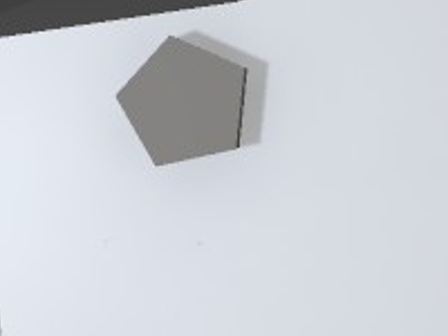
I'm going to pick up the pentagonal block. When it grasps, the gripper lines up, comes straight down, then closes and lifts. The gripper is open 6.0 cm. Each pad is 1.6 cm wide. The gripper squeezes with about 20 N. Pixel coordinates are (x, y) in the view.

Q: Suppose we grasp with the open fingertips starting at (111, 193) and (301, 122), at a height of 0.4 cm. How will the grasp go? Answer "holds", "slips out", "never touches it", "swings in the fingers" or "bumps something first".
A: holds
